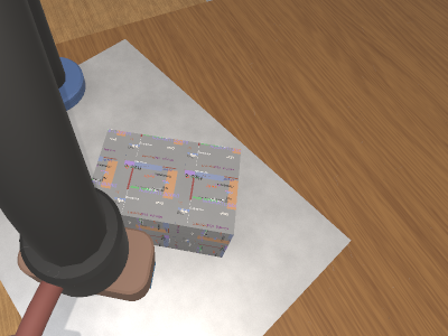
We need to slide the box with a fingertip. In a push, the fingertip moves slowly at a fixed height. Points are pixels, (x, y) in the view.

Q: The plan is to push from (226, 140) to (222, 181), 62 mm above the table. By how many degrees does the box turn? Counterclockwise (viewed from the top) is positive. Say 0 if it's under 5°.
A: -22
